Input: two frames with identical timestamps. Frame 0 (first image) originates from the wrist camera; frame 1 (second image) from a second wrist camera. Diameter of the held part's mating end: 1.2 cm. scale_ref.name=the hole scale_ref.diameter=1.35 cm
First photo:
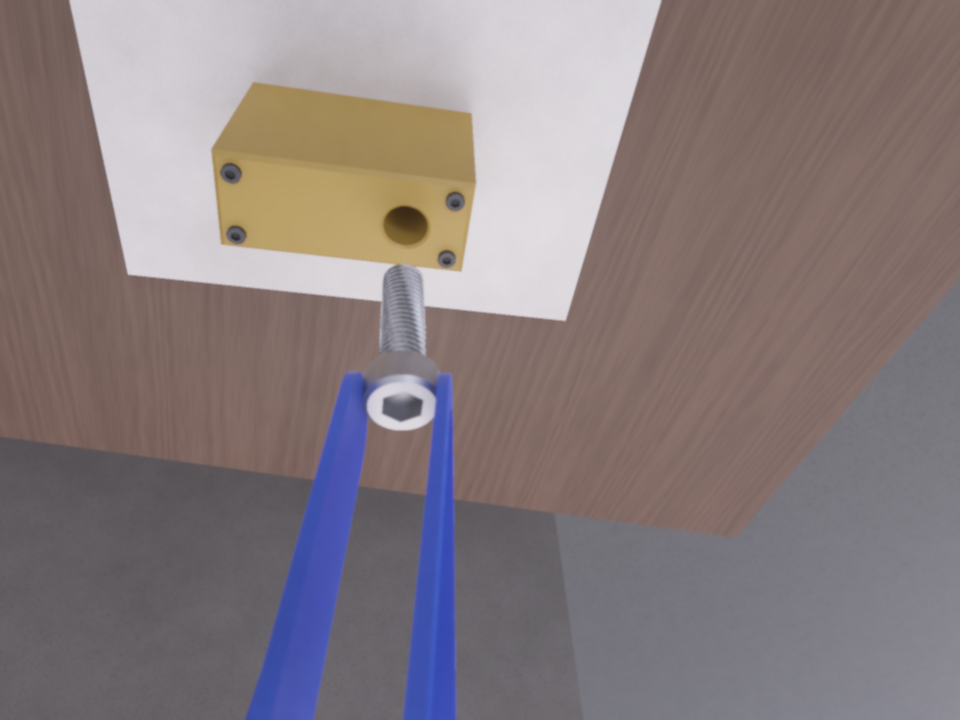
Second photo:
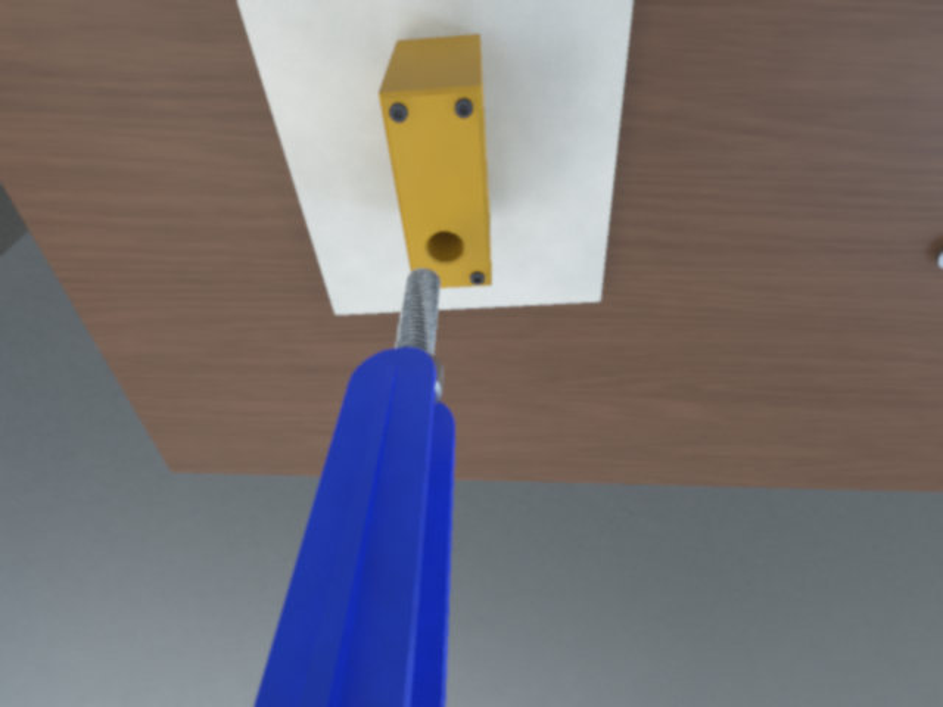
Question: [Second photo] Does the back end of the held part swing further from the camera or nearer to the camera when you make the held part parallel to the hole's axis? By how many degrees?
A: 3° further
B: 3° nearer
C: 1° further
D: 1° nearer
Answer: B
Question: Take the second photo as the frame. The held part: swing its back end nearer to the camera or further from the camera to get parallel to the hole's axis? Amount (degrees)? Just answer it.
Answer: 3° nearer
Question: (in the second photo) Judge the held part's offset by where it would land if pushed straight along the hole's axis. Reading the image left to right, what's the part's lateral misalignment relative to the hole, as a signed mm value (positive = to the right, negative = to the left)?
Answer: -6.4 mm
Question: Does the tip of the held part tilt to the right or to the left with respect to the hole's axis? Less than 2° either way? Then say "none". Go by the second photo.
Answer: none
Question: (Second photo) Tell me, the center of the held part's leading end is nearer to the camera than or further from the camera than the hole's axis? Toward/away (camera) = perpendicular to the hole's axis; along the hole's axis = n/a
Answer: further
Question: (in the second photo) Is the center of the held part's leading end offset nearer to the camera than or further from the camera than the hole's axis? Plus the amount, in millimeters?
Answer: 2.1 mm further
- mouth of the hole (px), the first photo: [405, 227]
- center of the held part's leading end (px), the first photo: [403, 279]
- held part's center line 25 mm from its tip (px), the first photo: [402, 336]
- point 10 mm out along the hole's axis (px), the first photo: [403, 245]
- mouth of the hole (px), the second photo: [445, 248]
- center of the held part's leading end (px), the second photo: [423, 280]
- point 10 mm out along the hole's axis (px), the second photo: [443, 264]
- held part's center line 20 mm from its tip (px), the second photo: [418, 320]
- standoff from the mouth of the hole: 18.0 mm
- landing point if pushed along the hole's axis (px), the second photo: [427, 251]
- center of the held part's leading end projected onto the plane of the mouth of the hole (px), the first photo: [406, 246]
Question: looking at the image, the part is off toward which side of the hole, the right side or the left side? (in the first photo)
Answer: the right side
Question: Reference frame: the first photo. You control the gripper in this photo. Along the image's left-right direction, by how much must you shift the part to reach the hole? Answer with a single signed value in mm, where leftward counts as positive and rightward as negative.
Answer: +0.8 mm
